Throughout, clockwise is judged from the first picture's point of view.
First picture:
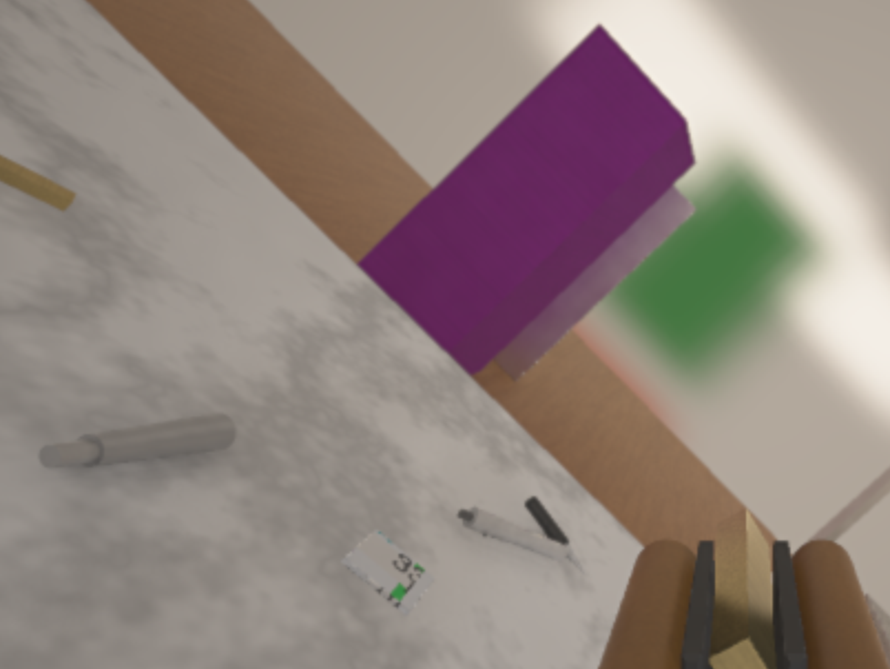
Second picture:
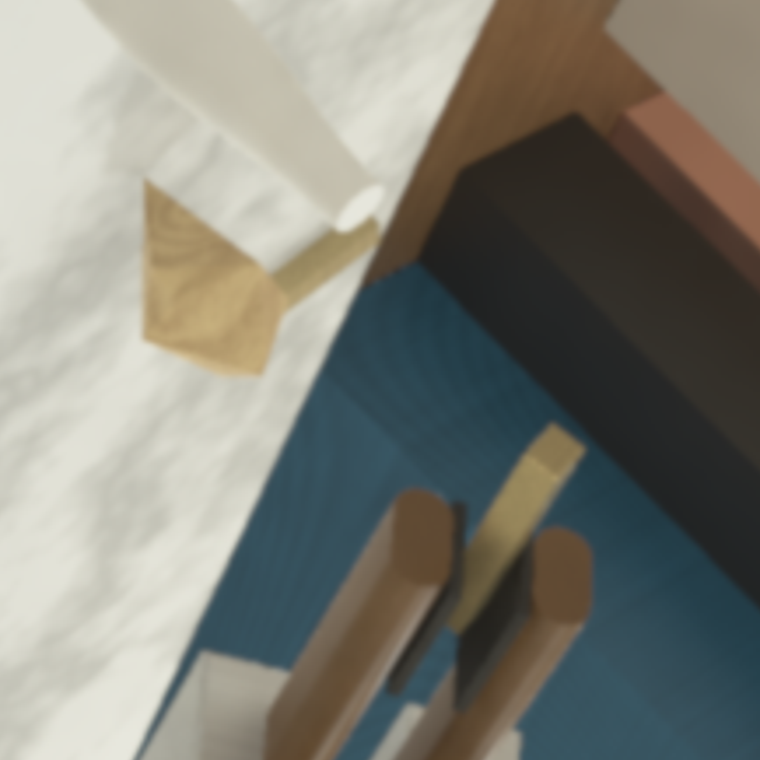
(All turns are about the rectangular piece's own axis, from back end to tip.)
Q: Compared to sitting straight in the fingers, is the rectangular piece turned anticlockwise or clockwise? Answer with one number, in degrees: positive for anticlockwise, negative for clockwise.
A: 29
